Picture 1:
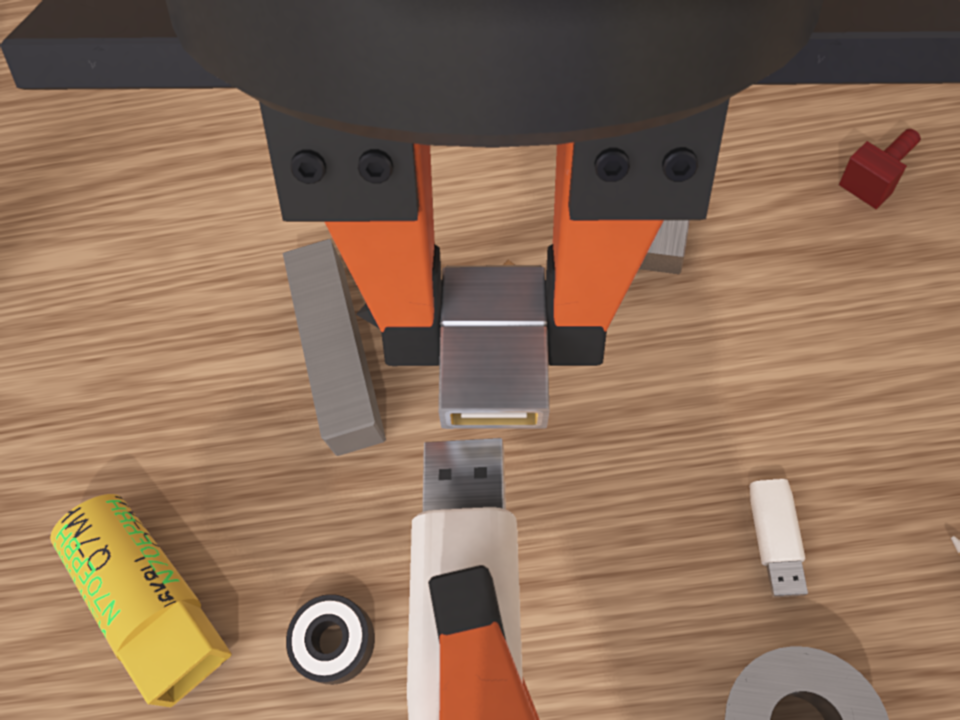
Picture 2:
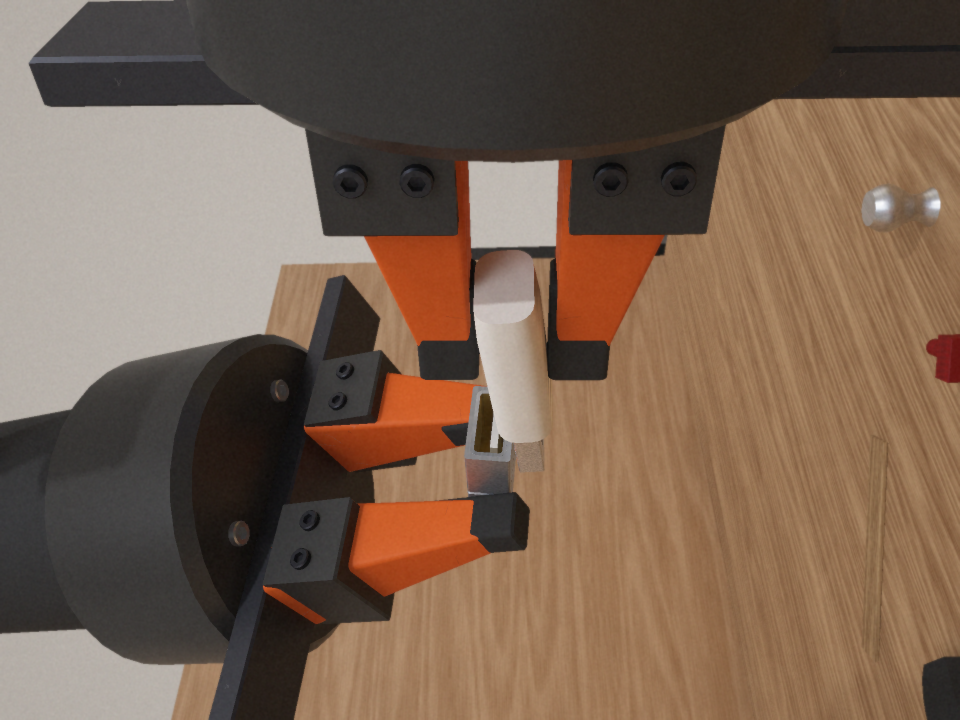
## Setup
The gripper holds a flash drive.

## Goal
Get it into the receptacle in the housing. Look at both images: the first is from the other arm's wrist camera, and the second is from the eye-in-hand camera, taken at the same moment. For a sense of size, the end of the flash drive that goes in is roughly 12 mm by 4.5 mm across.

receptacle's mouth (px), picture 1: (493, 418)
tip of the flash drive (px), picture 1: (464, 445)
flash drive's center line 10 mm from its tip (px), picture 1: (464, 506)
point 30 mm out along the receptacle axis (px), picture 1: (494, 632)
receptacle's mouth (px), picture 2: (491, 422)
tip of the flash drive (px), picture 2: (531, 443)
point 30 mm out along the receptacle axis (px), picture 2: (486, 322)
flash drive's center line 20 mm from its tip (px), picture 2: (520, 378)
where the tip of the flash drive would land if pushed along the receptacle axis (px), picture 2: (531, 447)
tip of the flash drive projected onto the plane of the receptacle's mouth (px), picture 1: (464, 436)

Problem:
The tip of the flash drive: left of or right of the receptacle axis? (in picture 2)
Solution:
right

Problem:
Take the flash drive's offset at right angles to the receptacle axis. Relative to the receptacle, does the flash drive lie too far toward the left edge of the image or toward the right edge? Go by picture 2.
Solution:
It lies too far toward the right edge.

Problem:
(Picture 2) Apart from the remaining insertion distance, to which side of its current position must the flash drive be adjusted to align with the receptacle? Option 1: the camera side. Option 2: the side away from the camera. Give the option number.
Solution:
2

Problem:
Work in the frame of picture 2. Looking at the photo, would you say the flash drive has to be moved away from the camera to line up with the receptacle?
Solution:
Yes

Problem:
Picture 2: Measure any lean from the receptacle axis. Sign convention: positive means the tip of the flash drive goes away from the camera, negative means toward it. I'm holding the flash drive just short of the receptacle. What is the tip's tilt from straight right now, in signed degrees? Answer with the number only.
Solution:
-2

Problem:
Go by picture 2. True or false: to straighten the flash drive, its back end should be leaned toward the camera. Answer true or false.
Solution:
true

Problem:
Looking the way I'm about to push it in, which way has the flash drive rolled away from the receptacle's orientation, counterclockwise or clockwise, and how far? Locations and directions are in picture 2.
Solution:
Counterclockwise, 5°.

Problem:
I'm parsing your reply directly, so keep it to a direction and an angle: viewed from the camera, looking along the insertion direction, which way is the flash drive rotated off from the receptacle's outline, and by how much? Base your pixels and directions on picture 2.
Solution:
counterclockwise 5°
